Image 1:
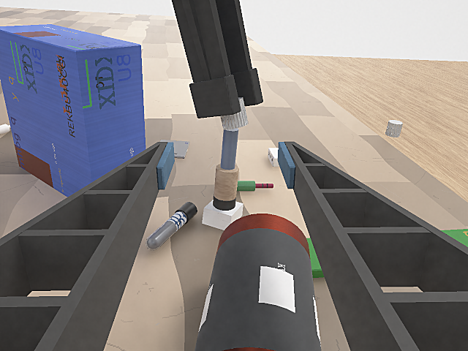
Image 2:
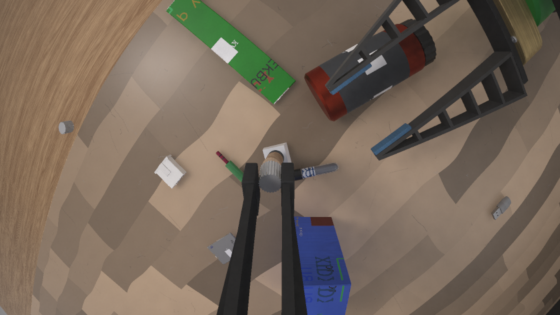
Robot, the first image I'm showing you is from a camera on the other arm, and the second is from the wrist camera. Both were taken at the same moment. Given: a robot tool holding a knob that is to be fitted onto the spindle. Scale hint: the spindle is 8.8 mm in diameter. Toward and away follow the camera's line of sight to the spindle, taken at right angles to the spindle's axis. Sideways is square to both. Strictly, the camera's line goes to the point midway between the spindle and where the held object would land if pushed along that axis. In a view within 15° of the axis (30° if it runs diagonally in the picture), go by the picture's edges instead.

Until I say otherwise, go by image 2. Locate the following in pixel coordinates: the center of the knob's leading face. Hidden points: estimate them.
[271, 169]

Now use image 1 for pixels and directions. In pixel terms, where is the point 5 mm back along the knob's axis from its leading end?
[233, 117]

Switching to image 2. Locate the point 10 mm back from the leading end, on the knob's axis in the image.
[270, 179]

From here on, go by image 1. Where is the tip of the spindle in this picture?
[231, 128]

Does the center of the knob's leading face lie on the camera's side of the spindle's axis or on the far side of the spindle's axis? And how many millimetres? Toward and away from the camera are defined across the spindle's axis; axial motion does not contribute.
Camera's side, 7.0 mm

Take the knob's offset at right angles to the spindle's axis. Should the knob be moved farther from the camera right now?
Yes

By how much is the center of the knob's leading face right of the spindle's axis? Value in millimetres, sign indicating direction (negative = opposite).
+2.5

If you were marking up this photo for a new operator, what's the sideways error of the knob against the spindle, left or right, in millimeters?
Right, 2.5 mm

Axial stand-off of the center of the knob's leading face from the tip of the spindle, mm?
3.8 mm

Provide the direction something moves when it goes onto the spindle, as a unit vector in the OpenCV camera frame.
[-0.09, 0.91, 0.40]

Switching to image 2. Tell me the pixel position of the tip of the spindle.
[265, 176]

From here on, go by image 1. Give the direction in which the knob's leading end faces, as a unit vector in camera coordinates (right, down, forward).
[0.22, 0.93, 0.29]

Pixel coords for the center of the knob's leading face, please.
[235, 126]

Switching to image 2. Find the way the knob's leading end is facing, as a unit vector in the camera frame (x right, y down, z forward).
[0.00, -0.53, 0.85]

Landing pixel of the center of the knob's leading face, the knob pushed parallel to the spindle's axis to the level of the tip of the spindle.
[272, 168]

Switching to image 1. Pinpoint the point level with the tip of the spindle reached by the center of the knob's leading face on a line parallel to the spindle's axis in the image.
[235, 132]

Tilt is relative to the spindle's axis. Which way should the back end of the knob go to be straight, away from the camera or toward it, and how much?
Toward the camera, 6 degrees.

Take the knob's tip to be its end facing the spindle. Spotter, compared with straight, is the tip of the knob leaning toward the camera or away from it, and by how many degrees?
Toward the camera, 6°

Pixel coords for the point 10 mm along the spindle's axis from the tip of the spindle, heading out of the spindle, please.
[232, 111]

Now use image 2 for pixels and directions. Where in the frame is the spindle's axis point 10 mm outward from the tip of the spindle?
[263, 181]
